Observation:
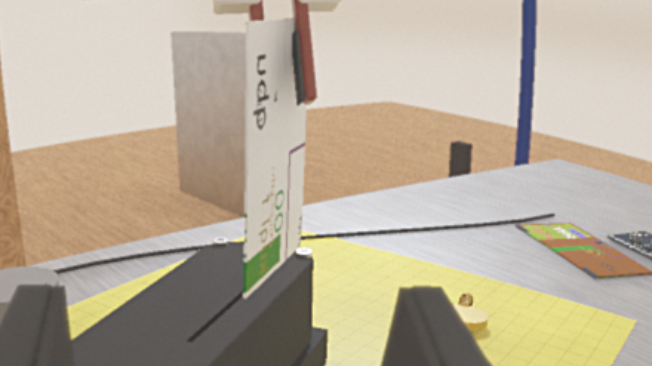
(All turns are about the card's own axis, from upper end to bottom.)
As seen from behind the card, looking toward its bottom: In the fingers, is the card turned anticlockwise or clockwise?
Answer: clockwise
